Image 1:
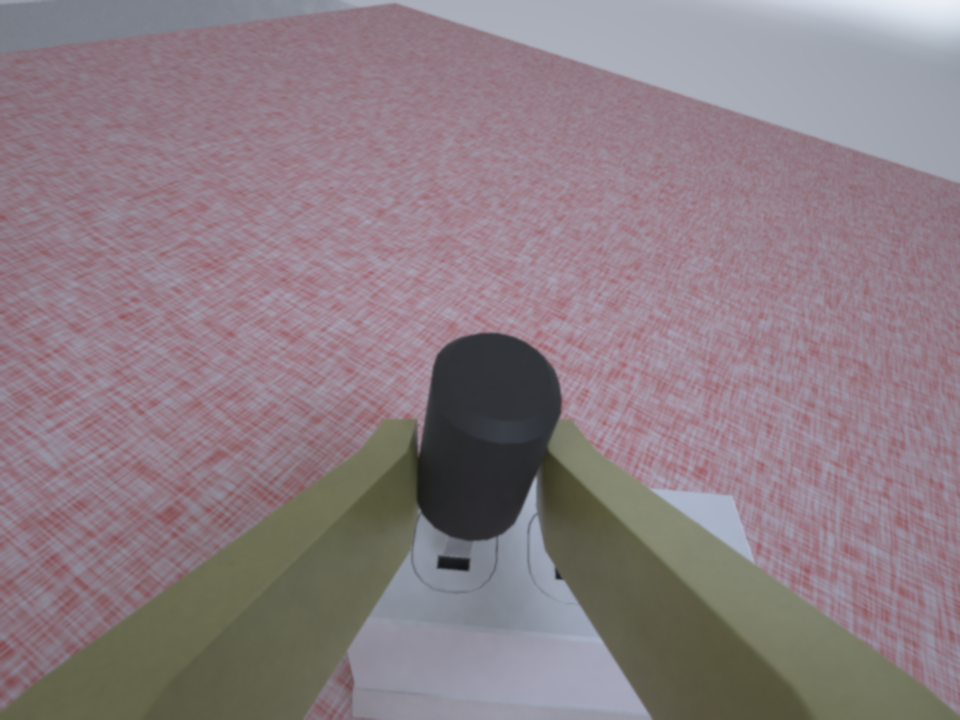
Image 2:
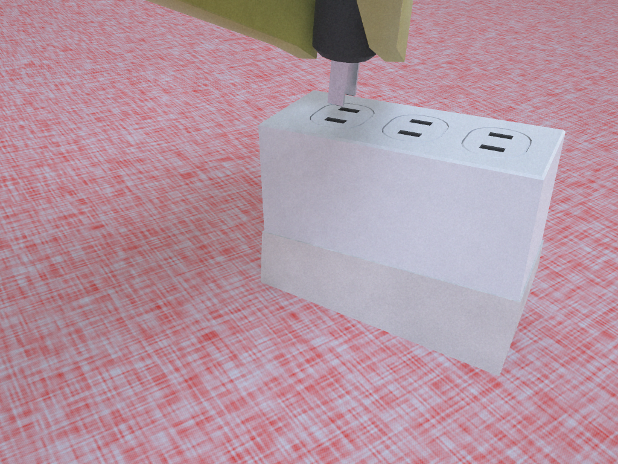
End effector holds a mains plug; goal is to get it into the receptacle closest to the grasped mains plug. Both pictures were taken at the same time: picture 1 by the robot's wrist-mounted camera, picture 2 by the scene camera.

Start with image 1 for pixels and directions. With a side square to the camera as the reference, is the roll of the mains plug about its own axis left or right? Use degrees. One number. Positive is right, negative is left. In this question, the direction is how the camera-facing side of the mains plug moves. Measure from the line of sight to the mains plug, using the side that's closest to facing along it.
+12
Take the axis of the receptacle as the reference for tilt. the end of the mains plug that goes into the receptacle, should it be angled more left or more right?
right
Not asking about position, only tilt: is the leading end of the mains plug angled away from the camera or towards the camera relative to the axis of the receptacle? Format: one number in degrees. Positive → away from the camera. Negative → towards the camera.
0
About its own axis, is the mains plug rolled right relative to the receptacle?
Yes
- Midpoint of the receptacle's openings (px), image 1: (455, 540)
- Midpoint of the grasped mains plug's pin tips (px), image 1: (456, 530)
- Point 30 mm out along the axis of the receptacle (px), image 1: (461, 473)
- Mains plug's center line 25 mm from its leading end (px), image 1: (472, 473)
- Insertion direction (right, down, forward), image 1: [-0.07, 0.74, 0.67]
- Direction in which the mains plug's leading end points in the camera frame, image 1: [-0.17, 0.73, 0.66]
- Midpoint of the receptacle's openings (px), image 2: (342, 115)
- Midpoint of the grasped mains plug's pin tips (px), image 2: (341, 99)
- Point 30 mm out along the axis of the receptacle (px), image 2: (343, 38)
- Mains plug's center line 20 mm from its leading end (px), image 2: (347, 48)
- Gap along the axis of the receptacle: 6.7 mm
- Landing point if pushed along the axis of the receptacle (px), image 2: (341, 115)
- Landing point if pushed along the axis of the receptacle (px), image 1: (455, 543)
